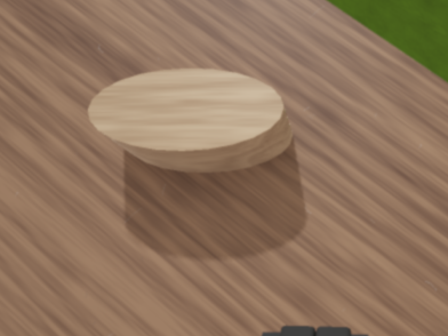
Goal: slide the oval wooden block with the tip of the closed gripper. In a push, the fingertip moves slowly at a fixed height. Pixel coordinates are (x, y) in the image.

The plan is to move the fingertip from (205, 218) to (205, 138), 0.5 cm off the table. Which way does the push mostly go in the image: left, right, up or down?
up

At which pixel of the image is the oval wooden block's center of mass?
(197, 123)

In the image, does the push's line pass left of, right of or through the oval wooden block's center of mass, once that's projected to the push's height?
Through it

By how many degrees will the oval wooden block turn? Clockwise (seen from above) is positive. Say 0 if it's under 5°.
0
